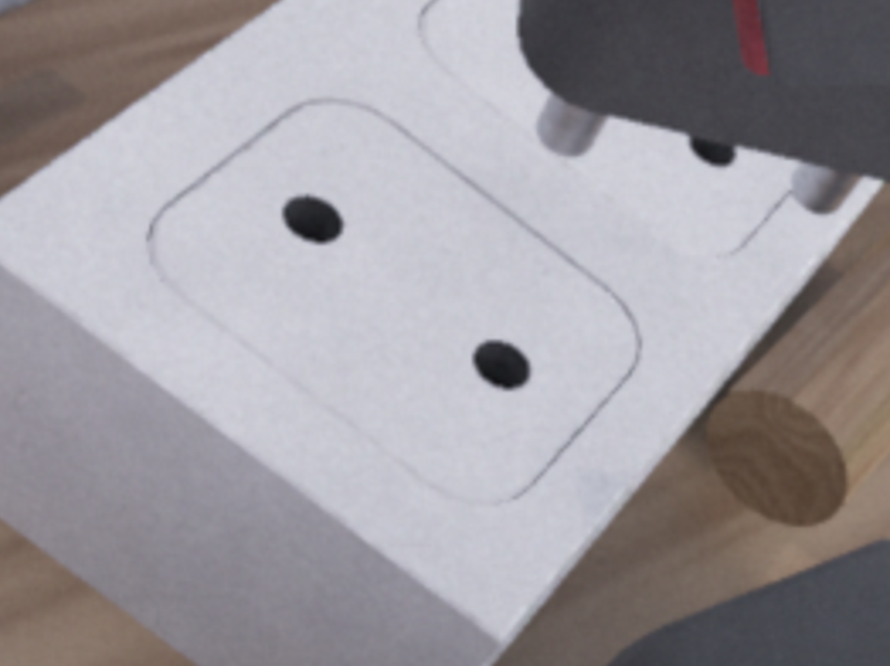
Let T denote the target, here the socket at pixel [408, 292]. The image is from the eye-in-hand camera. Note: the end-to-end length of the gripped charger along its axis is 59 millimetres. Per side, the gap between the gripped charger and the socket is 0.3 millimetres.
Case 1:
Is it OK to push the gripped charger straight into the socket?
Not yet. Tilt the gripped charger's back end 10.8° away from the viewer, pivoting on its tip. Twist it 31.4° clockwise, as seen from its back end. Move the gripped charger 12.8 mm to the left and 3.1 mm away from the viewer. Then slide it straight in.
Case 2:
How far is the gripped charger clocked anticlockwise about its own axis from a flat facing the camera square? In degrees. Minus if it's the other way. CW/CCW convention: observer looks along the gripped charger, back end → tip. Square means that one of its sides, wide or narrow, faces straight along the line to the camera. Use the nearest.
23.5
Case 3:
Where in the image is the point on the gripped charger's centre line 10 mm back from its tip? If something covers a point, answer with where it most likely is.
(738, 90)
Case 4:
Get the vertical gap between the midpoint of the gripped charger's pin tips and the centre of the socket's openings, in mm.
30.8 mm
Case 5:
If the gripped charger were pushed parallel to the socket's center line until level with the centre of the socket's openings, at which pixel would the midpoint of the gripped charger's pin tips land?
(532, 399)
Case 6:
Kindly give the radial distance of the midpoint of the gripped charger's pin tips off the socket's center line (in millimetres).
13.2 mm
